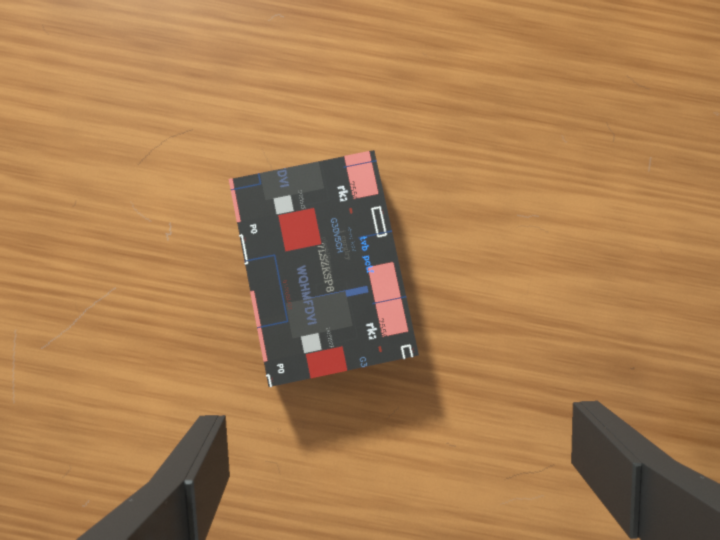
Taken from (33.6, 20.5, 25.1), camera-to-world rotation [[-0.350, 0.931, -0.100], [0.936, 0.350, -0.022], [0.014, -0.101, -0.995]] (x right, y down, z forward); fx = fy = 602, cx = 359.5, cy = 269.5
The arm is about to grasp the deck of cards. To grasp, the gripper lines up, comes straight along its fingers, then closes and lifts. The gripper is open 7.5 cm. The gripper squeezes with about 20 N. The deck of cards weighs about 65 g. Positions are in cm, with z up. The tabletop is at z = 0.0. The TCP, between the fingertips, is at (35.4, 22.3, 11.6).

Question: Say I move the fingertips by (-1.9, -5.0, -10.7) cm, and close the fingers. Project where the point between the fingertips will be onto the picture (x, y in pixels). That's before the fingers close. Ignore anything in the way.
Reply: (279, 301)

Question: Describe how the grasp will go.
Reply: A finger hits the deck of cards on the way in.

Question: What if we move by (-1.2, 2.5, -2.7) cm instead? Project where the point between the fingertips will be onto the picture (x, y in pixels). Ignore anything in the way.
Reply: (495, 410)

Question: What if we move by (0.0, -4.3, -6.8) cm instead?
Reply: (263, 356)

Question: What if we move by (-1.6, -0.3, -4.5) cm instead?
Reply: (395, 356)

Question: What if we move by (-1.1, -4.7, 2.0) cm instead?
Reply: (195, 315)

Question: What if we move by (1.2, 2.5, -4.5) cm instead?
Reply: (453, 479)

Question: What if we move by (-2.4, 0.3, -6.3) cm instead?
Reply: (419, 336)

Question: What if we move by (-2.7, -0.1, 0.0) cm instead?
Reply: (438, 321)

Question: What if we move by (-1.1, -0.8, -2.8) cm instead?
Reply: (379, 370)
